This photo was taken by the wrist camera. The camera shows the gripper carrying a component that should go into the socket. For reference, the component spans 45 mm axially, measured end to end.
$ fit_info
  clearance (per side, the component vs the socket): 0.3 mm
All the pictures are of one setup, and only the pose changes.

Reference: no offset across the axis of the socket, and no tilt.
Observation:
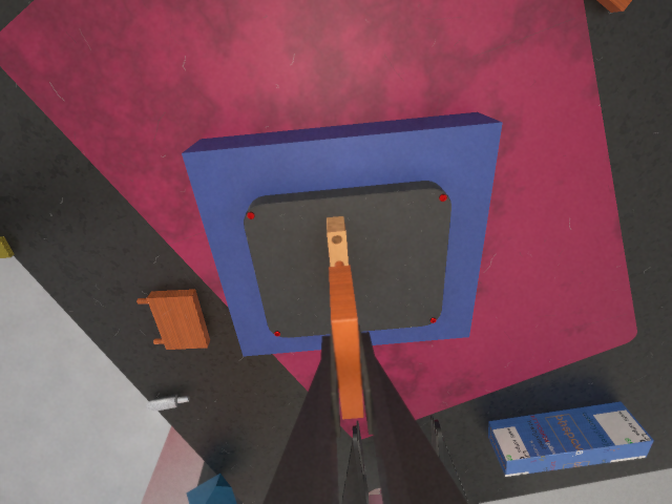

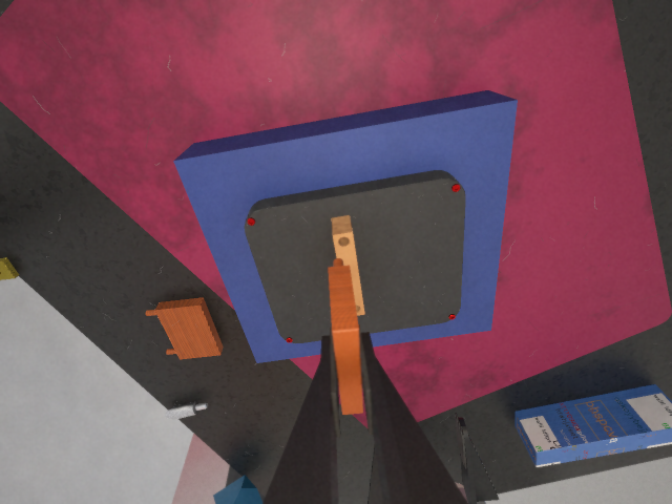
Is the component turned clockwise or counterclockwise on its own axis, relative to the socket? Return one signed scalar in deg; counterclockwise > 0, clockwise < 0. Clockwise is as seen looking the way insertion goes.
-4
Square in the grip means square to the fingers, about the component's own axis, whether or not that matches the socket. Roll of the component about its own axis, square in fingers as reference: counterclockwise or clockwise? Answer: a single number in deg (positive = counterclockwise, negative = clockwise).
0
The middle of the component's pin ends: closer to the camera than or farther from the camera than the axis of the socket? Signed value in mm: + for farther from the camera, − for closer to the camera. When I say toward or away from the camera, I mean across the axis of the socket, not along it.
0.7
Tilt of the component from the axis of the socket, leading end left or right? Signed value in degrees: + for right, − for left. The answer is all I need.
0
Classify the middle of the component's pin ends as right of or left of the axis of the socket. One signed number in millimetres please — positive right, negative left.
-5.2
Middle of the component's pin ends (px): (341, 296)
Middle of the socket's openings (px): (349, 277)

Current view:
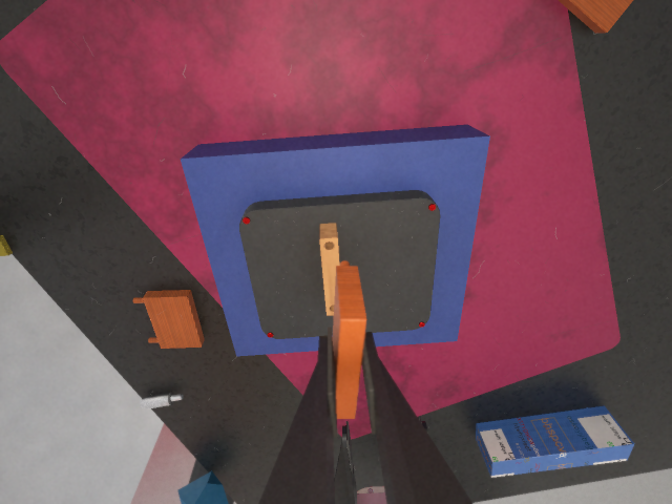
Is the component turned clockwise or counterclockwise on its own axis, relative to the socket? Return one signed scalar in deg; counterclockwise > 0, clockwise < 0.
-6
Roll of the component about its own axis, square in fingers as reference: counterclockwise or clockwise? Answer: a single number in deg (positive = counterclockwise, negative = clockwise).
-7
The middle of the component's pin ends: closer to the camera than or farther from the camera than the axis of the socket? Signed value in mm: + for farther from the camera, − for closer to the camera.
-5.7
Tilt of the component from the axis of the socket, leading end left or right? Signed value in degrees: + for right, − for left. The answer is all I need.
0
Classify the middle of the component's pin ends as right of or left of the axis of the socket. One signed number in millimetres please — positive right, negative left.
4.6
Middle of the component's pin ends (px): (342, 301)
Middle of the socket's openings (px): (331, 279)

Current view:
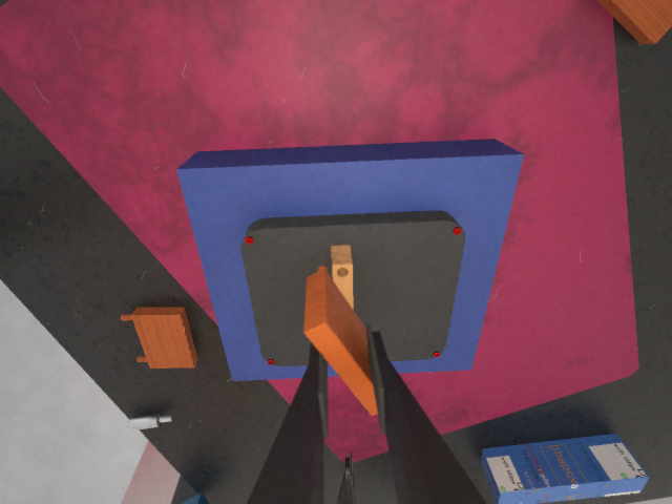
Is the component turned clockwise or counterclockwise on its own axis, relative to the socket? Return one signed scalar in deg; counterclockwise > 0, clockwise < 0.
27
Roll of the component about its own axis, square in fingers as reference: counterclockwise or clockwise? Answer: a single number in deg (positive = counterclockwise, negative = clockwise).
24
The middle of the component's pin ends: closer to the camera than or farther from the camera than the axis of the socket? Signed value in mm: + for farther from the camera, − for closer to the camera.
-6.8
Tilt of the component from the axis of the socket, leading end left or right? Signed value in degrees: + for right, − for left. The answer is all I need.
0
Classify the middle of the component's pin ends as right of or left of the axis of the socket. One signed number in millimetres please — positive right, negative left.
0.7
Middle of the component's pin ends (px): (344, 301)
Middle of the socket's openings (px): (343, 308)

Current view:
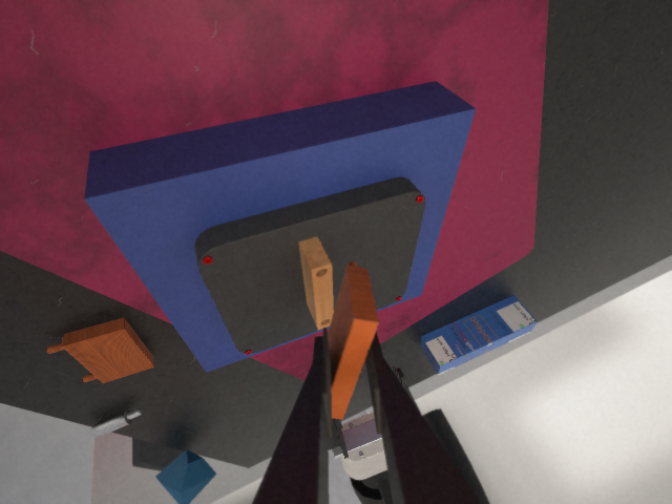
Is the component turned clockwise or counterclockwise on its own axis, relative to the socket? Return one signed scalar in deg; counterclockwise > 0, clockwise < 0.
-17
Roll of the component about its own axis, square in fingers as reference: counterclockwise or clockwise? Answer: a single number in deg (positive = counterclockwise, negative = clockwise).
-17
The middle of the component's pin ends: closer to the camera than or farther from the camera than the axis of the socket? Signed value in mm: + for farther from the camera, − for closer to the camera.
-0.3
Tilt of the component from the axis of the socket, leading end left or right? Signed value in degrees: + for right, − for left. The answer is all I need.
14
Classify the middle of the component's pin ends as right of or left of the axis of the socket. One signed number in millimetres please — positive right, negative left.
7.5
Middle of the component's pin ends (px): (341, 301)
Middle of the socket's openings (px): (324, 300)
